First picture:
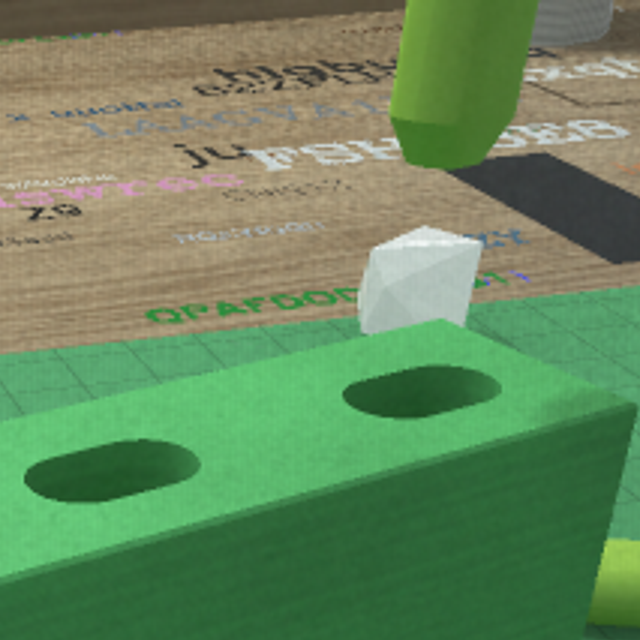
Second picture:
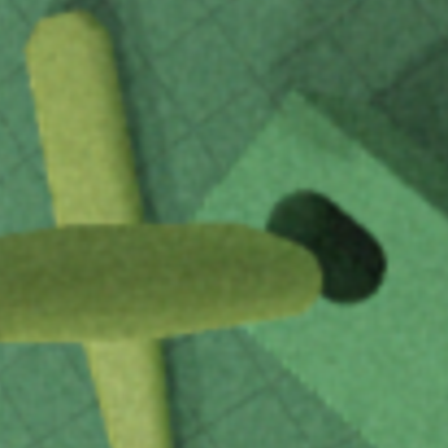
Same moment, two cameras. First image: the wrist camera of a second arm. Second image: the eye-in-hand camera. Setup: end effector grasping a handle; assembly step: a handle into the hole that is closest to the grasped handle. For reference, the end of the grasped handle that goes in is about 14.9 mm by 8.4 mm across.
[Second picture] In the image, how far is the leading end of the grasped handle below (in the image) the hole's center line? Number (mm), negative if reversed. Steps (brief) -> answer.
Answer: Leading end at (273, 267), hole at (325, 246)
Gap along the axis ≈ 20.9 mm
Pushed straight in, it lands at (314, 258)
Its miss has a component of 11.6 px down in the image
Scale that way ≈ 7.82 px/mm
Offset = 11.6 / 7.82 = 1.5 mm
Answer: 1.5
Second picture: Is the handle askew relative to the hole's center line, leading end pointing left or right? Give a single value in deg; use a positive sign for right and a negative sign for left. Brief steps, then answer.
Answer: Leading end at (273, 267)
50 mm back along its center line: (74, 284)
If it were straight, that would be at (129, 301)
The difference has a component of 55.9 px left
At about 10.47 px/mm, that's 55.9 / 10.47 = 5.3 mm
Its rear end leans asin(5.3 / 50) = 6° that way, so its leading end points right
Answer: 6
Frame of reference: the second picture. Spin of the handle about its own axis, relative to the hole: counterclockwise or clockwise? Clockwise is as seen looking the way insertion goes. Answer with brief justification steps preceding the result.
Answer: Across its leading end, its midline runs from (266, 288) to (279, 247)
Matched to the hole, that would run from (260, 284) to (286, 251)
So it's rolled about 21° counterclockwise
Answer: Counterclockwise
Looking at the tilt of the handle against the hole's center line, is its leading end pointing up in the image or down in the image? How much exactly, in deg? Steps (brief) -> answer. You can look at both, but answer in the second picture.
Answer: Leading end at (273, 267)
50 mm back along its center line: (74, 284)
If it were straight, that would be at (129, 301)
The difference has a component of 14.7 px up in the image
At about 11.27 px/mm, that's 14.7 / 11.27 = 1.3 mm
Its rear end leans asin(1.3 / 50) = 1° that way, so its leading end points down in the image
Answer: Down, 1 degree
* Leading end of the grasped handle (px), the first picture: (443, 162)
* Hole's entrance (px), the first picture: (422, 391)
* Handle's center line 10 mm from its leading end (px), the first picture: (466, 40)
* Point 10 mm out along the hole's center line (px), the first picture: (438, 289)
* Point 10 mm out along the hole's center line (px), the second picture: (306, 250)
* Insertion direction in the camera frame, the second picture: [0.44, 0.03, 0.90]
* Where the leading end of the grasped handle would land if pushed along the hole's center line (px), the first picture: (409, 384)
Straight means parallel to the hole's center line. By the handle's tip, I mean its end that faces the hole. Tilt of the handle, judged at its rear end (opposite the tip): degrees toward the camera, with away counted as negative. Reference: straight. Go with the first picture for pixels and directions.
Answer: -6°
